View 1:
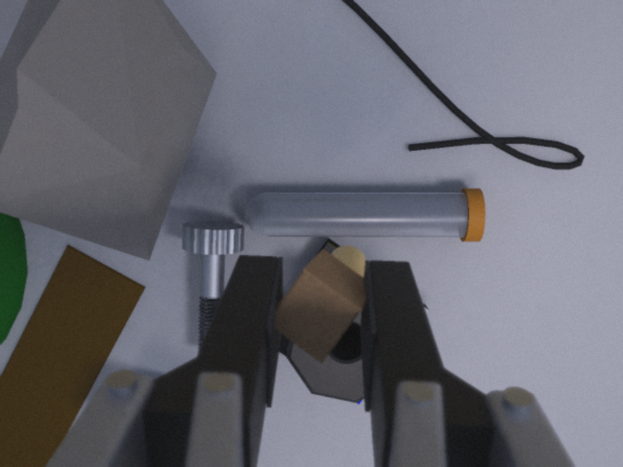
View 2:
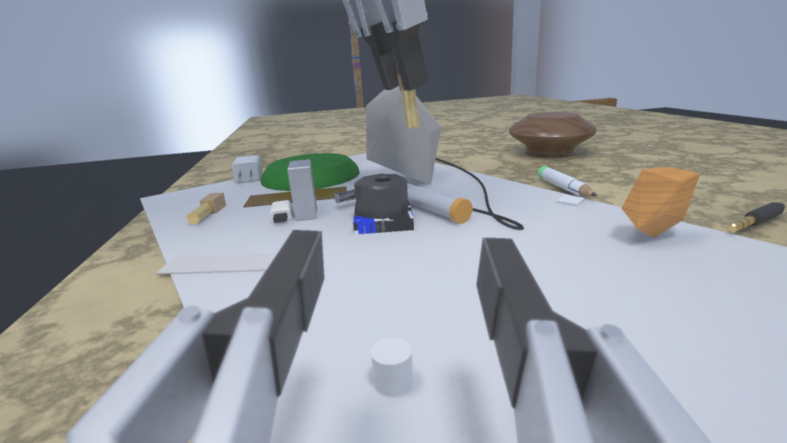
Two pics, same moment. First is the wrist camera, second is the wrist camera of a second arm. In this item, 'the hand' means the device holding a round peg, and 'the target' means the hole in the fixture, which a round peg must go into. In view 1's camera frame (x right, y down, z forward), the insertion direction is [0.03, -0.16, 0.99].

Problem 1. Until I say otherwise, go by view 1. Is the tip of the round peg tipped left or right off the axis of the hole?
Right

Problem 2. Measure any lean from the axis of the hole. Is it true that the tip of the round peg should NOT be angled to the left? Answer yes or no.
no

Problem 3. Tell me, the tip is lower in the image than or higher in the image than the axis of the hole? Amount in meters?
Higher, 0.0362 m

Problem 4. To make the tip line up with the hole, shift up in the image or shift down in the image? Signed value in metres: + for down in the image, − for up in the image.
+0.0362
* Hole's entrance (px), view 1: [346, 342]
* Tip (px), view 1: [347, 264]
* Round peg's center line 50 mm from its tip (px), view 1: [317, 309]
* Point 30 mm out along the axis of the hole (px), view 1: [349, 374]
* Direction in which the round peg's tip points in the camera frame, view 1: [0.18, -0.14, 0.97]
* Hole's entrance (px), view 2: [382, 179]
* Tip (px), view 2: [413, 127]
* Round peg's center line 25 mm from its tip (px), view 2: [409, 97]
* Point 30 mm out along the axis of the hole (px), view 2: [379, 143]
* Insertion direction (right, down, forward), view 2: [0.06, 0.93, 0.36]
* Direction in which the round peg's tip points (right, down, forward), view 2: [0.14, 0.96, 0.23]
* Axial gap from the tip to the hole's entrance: 0.0375 m
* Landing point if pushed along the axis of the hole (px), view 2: [415, 170]
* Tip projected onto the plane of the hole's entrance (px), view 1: [344, 242]

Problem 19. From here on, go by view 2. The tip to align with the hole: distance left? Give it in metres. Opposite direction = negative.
+0.0283

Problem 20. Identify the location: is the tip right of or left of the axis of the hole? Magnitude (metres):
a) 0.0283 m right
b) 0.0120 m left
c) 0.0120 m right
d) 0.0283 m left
a
